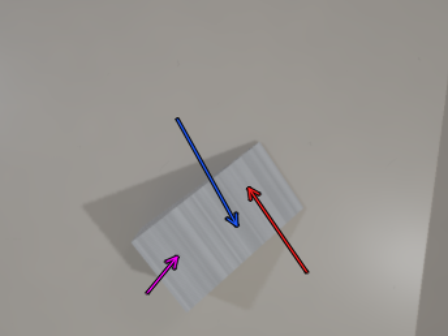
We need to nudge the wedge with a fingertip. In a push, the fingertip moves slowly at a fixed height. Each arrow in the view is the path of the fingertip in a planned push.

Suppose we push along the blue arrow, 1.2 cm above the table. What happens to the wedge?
It slides, and turns clockwise by about 35° (seen from above).
